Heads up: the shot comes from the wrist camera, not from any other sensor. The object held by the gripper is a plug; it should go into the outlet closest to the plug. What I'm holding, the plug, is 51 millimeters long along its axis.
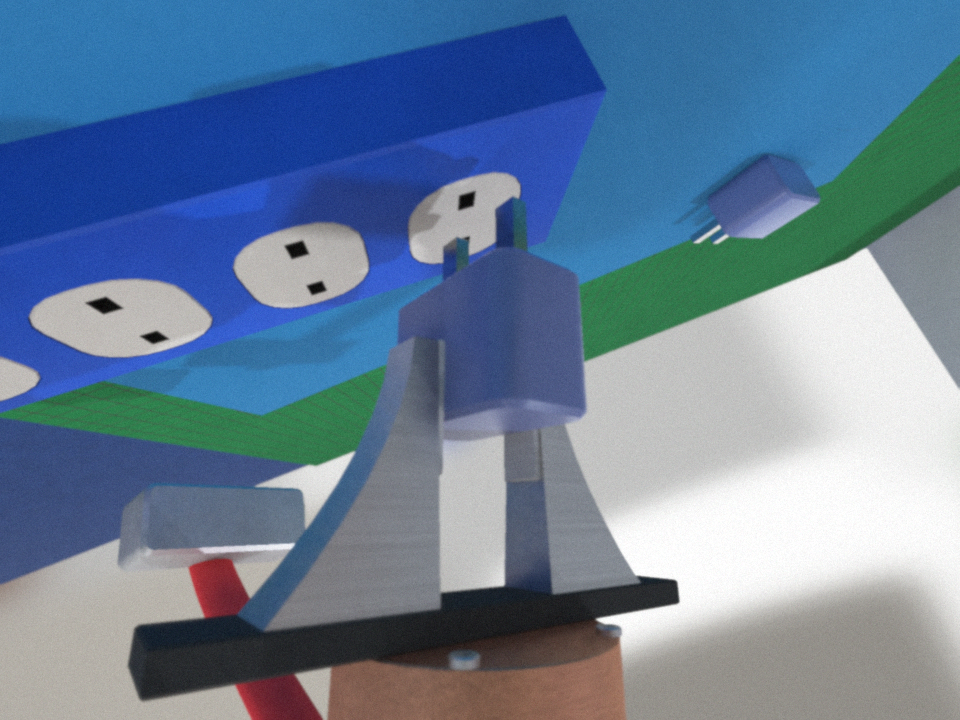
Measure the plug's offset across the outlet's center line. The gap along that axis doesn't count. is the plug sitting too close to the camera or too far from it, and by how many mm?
too close to the camera, 14.9 mm
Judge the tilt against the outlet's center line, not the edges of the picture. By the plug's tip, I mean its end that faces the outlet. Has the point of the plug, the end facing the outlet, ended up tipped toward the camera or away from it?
Away from it
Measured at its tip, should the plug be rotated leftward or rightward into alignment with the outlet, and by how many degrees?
Leftward, 20°
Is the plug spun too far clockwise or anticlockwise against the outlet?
clockwise
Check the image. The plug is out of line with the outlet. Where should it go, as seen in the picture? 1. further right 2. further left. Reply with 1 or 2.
2
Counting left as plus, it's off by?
-4.1 mm
